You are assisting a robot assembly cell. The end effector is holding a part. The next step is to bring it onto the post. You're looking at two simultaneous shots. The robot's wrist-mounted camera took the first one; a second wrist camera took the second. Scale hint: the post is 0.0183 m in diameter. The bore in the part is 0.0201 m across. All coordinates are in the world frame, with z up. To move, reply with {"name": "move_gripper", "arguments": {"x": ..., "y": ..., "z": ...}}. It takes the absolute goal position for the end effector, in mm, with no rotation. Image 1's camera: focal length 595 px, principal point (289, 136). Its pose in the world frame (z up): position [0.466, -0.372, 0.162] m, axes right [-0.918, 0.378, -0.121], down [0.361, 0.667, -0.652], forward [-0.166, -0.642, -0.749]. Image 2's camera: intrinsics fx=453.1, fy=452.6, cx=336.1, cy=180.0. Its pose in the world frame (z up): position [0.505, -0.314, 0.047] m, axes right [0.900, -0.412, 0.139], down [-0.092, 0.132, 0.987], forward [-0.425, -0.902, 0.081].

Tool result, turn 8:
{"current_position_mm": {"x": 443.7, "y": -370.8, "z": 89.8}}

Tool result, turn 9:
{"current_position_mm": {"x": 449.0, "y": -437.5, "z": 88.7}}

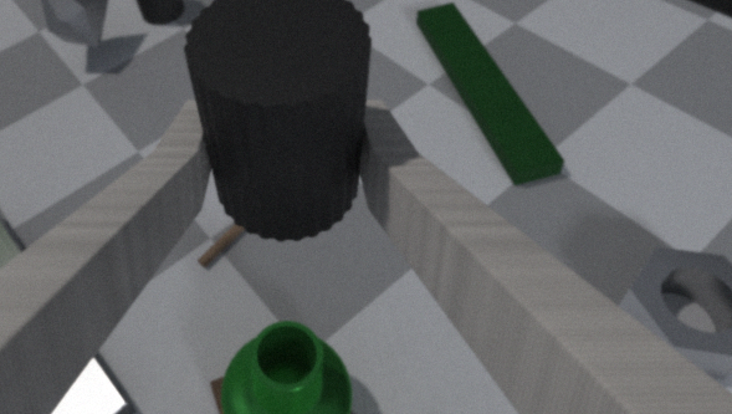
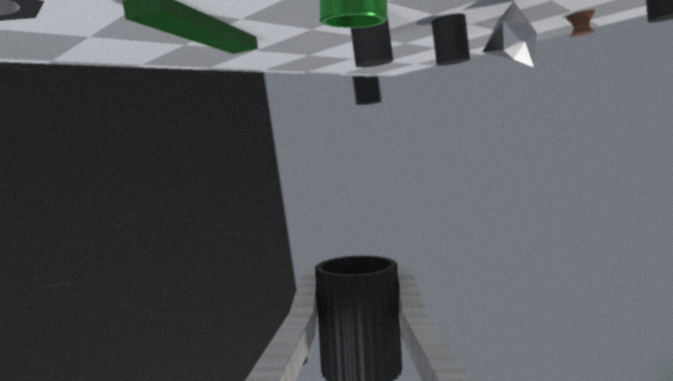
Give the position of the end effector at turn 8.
{"x": 443.7, "y": -370.8, "z": 89.8}

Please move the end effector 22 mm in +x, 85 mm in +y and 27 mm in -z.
{"name": "move_gripper", "arguments": {"x": 471.0, "y": -352.5, "z": 61.7}}
